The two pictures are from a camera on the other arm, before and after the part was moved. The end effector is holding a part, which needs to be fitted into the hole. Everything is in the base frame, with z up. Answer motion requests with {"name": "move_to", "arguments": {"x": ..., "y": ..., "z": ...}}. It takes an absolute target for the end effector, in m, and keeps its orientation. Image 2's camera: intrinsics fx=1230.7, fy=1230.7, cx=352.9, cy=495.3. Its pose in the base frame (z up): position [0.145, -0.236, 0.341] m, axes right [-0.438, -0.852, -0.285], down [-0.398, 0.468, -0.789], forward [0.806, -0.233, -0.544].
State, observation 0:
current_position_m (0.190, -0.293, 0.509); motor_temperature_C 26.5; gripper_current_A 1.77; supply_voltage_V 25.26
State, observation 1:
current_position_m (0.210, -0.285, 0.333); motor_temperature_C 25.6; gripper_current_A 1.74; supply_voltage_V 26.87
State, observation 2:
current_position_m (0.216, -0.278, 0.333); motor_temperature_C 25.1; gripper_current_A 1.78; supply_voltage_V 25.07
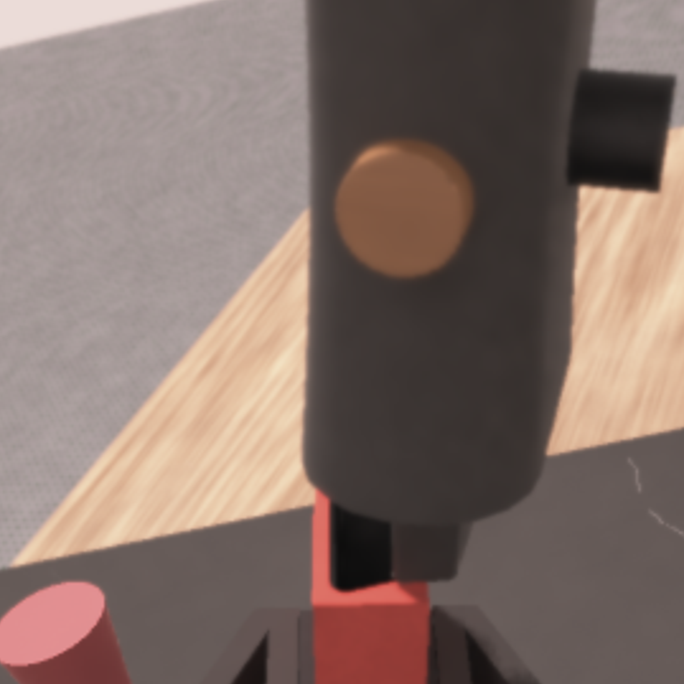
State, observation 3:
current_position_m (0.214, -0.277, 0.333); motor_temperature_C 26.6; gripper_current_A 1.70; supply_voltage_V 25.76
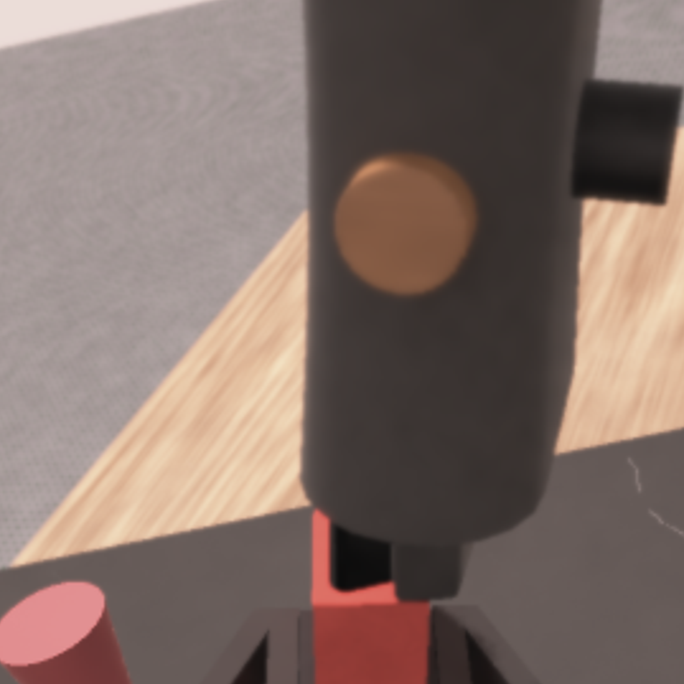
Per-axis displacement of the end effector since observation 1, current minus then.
(0.004, 0.008, 0.000)
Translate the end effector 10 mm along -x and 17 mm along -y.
{"name": "move_to", "arguments": {"x": 0.204, "y": -0.294, "z": 0.333}}
